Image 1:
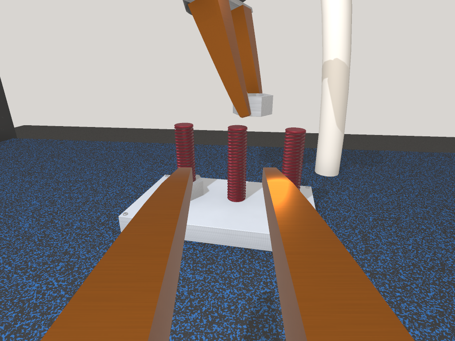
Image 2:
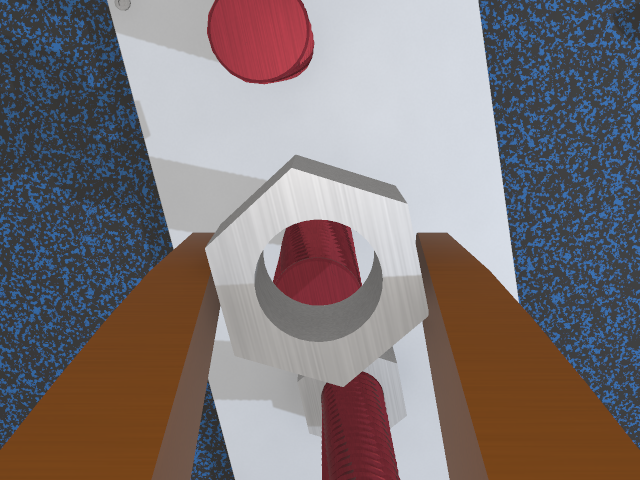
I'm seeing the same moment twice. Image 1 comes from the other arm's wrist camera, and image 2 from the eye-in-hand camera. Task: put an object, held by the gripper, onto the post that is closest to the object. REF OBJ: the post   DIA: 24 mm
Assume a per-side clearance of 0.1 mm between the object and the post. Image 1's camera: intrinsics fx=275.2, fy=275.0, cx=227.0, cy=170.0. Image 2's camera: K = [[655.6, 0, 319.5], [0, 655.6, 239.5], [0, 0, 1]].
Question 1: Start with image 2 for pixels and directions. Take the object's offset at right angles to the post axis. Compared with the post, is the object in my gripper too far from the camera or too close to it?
It's too close to the camera.
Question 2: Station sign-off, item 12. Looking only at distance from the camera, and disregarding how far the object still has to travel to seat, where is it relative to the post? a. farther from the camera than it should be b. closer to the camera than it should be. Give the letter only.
b
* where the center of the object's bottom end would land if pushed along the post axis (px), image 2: (318, 235)
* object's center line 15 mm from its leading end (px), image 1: (252, 99)
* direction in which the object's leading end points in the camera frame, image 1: [0.00, 0.93, 0.36]
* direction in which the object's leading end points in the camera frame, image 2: [0.00, -0.25, 0.97]
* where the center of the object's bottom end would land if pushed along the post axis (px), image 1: (251, 128)
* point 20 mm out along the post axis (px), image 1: (237, 109)
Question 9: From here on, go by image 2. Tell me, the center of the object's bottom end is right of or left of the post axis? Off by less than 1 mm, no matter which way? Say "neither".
neither
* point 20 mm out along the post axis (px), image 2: (316, 333)
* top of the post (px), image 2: (317, 302)
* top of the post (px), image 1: (237, 126)
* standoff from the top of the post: 16.7 mm
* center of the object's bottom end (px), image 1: (252, 113)
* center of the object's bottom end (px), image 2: (318, 253)
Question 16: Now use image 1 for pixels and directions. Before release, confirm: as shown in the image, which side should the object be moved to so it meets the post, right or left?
Left
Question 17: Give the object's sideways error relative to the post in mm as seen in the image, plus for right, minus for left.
+16.4 mm
